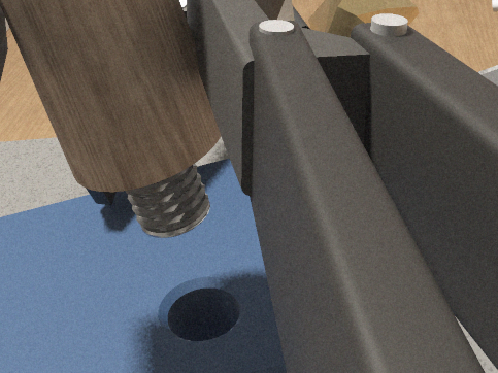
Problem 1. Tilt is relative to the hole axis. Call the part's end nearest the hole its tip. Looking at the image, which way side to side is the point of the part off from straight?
Right
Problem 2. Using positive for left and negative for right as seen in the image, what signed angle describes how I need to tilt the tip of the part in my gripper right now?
5.8°
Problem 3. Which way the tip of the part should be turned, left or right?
It should be turned to the left.
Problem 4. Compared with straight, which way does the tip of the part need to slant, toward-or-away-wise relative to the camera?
Away from the camera
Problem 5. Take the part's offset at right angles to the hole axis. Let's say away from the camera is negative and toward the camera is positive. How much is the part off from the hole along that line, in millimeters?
+3 mm
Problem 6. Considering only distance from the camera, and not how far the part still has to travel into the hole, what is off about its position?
It is too close to the camera
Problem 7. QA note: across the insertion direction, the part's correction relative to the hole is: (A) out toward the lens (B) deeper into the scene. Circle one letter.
B
